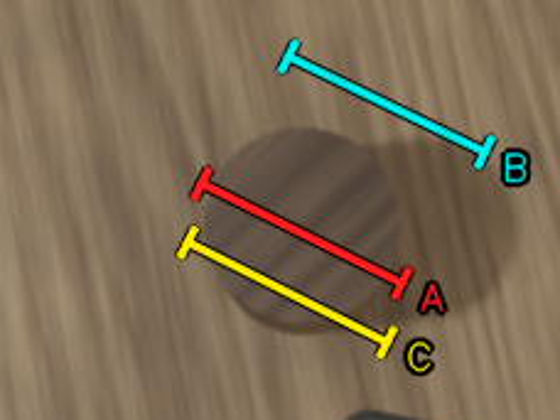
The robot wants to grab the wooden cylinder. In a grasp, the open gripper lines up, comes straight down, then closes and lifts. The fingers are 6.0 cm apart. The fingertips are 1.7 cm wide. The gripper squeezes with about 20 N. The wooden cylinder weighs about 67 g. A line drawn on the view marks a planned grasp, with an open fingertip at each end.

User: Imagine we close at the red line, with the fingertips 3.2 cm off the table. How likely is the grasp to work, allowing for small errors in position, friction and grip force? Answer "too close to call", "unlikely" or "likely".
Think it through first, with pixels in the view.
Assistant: Open fingertips: (201, 183) and (401, 283)
Way in: clear.
The fingers overlap it by 2.6 cm from their tips.
Width at the pads: 4.9 cm
Once gripped, the pads press on it head-on.
Weight: about 67 g
Center of mass: (302, 236), 0.1 cm horizontally from the middle of where it's gripped
The pads can hold that.
Answer: likely
